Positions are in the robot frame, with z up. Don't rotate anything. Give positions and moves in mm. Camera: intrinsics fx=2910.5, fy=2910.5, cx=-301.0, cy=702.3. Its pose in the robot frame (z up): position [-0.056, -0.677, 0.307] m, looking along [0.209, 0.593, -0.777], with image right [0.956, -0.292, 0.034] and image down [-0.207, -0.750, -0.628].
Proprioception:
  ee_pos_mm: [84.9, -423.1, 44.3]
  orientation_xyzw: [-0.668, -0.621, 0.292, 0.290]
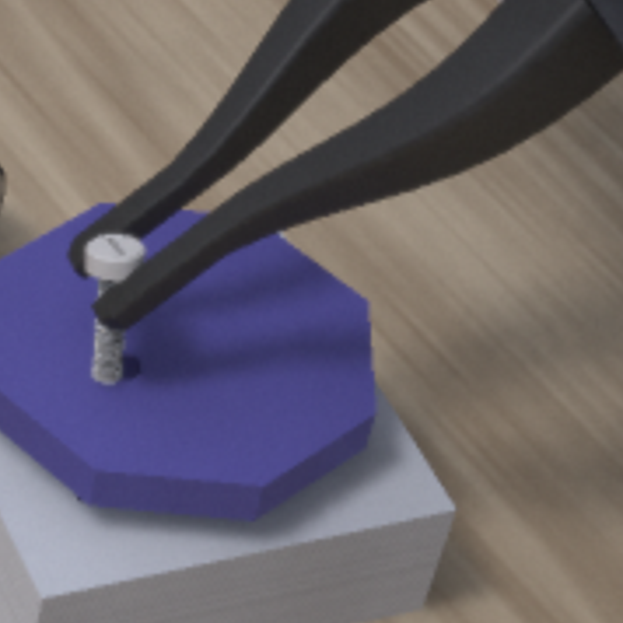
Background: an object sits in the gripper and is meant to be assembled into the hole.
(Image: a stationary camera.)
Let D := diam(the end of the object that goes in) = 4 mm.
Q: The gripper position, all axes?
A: [84.9, -423.1, 44.3]
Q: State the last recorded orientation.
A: [-0.668, -0.621, 0.292, 0.290]
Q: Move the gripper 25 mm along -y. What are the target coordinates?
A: [84.9, -448.1, 44.3]
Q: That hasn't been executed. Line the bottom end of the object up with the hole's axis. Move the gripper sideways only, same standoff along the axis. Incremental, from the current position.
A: [3.3, 1.9, 0.0]
